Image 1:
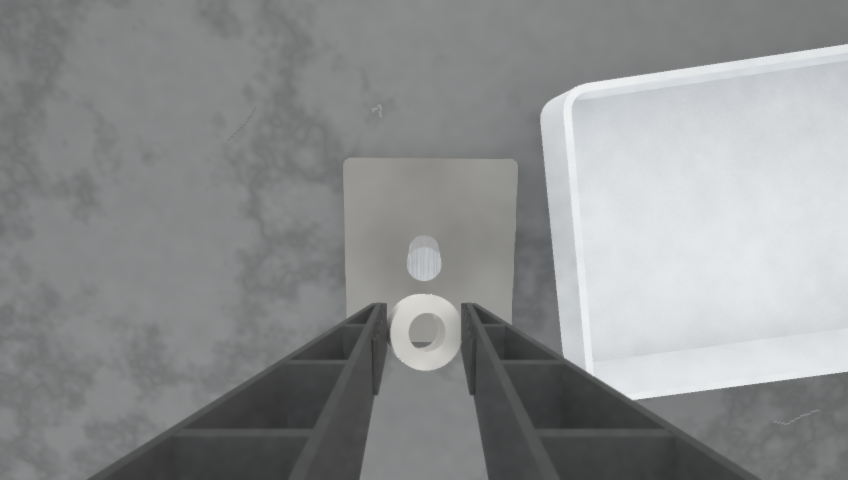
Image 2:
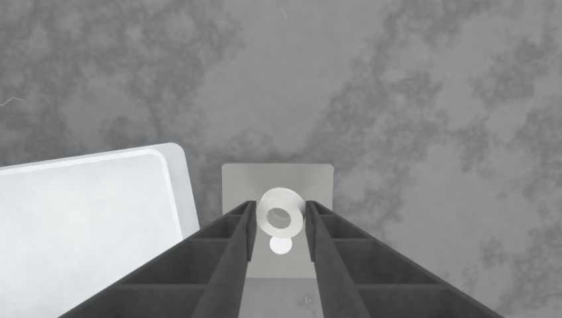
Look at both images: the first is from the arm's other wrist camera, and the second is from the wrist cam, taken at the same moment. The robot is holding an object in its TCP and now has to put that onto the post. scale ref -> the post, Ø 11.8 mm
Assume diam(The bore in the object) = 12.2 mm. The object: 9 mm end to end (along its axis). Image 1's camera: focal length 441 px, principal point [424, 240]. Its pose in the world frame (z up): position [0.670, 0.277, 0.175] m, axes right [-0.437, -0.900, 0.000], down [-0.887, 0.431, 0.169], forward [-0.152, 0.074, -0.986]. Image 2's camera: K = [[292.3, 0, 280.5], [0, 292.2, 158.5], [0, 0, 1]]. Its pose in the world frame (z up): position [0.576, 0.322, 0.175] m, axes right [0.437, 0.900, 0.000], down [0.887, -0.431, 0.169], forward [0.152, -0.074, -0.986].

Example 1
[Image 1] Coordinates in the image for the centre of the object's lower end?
[420, 329]

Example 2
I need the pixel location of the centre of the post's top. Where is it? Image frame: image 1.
[424, 264]

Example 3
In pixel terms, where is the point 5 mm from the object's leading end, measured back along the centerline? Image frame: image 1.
[424, 330]

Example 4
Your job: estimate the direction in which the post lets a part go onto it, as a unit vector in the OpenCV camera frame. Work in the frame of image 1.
[0.00, -0.17, 0.99]

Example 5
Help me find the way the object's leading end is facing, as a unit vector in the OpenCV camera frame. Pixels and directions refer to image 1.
[-0.24, 0.10, 0.96]

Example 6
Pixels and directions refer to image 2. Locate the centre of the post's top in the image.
[280, 243]

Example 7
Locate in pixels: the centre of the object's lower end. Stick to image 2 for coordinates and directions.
[283, 207]

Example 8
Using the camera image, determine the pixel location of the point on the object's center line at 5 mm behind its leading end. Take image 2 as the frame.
[280, 213]

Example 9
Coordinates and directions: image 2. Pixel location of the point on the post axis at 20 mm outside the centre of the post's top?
[280, 263]

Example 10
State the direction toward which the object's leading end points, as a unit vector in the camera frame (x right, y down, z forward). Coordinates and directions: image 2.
[0.24, -0.41, 0.88]

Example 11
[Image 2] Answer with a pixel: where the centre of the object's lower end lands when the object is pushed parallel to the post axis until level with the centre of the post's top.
[283, 205]

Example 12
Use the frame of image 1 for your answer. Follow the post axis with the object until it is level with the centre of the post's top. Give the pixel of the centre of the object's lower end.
[420, 324]

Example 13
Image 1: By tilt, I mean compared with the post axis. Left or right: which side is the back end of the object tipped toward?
Right

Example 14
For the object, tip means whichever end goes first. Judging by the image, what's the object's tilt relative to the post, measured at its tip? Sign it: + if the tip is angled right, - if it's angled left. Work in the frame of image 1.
-14°

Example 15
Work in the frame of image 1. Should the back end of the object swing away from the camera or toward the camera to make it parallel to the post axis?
away

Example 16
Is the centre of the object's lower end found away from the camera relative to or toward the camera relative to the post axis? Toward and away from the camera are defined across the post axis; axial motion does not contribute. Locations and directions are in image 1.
away

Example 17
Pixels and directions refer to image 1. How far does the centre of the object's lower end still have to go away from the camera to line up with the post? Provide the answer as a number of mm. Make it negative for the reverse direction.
-21.7

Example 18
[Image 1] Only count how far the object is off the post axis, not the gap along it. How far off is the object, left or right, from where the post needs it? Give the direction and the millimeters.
0.9 mm left

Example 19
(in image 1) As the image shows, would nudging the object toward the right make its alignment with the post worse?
No

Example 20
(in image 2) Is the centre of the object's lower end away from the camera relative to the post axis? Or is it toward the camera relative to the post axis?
toward

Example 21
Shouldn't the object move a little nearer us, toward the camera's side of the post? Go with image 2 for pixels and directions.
No
